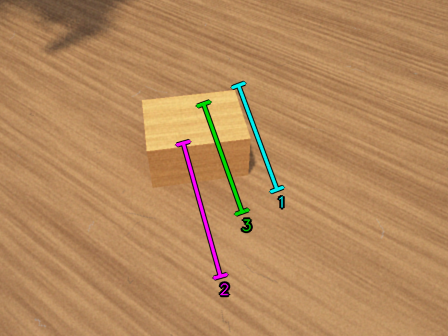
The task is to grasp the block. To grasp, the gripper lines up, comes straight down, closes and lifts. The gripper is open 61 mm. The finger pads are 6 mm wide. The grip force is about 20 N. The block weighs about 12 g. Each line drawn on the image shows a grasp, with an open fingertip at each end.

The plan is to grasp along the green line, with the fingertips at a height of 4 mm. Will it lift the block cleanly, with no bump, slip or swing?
Yes.
